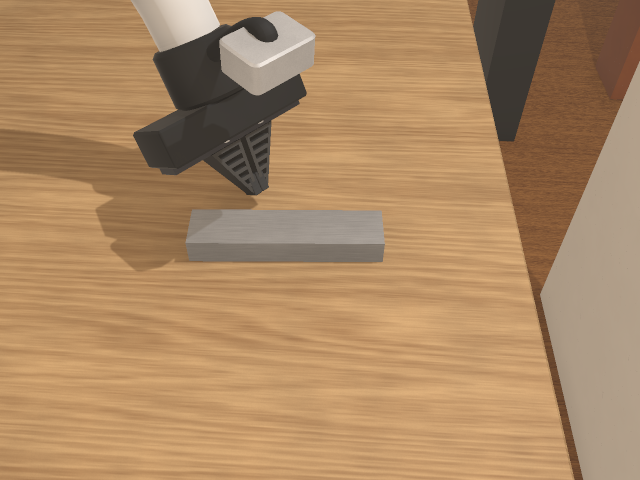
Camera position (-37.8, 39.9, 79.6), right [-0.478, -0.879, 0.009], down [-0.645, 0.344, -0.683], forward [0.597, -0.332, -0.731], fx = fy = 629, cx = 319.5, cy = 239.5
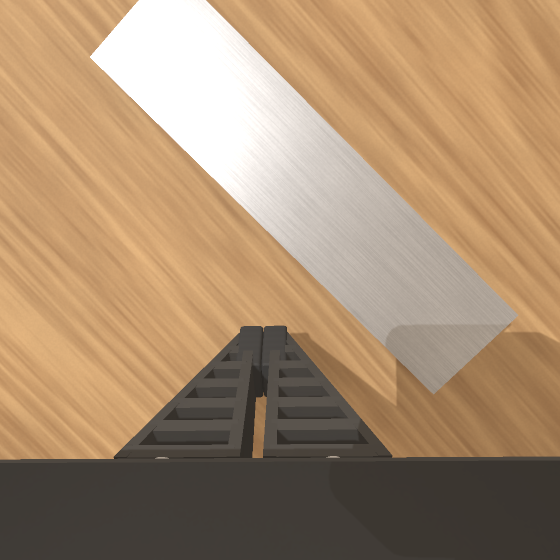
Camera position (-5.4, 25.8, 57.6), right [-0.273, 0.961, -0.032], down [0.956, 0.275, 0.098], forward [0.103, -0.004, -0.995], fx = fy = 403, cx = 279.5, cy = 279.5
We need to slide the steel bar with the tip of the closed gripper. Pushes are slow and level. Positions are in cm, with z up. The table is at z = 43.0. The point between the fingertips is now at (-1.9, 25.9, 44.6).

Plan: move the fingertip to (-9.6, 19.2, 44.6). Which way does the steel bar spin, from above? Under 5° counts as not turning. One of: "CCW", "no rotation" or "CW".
CW
